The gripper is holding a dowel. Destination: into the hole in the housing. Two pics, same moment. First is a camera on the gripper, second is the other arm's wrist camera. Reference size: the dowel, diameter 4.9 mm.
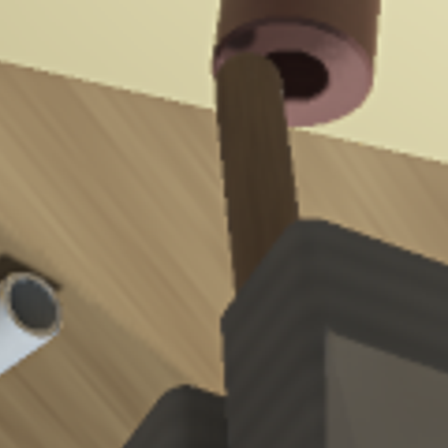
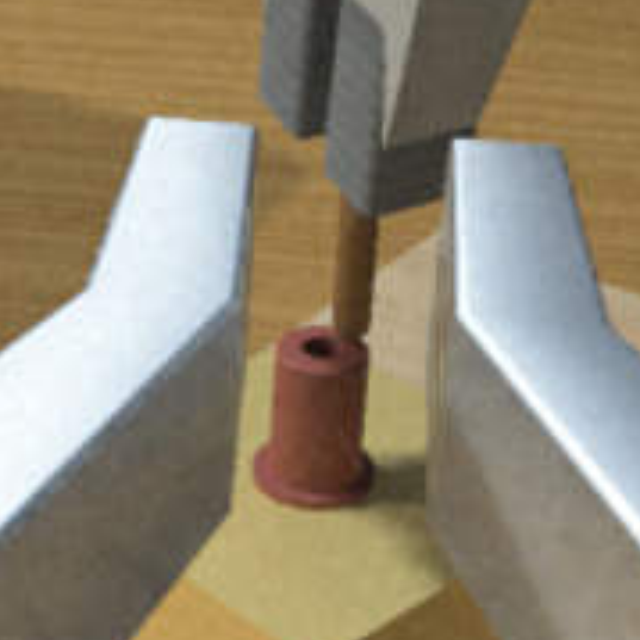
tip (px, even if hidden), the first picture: (245, 63)
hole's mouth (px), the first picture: (291, 76)
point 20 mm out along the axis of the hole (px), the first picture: (265, 292)
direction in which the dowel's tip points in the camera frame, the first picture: [-0.02, -0.65, 0.76]
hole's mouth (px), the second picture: (323, 347)
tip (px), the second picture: (350, 336)
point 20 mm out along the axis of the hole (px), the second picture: (334, 203)
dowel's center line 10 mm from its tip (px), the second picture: (355, 274)
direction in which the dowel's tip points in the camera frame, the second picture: [-0.06, 0.83, 0.55]
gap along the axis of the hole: 1 mm
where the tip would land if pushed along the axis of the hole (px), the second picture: (350, 341)
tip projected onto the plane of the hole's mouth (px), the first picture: (246, 55)
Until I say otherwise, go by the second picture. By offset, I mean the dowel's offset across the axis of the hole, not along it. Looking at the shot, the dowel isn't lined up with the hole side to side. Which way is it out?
Right
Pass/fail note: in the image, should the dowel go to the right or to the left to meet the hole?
To the left
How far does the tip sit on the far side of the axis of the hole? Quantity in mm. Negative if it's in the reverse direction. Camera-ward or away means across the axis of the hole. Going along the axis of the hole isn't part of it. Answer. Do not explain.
2
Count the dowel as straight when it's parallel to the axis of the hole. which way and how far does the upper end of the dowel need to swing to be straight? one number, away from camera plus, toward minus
+12°
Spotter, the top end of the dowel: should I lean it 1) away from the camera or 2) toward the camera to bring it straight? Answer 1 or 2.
1
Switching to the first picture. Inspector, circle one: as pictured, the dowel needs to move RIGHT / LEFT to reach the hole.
Right
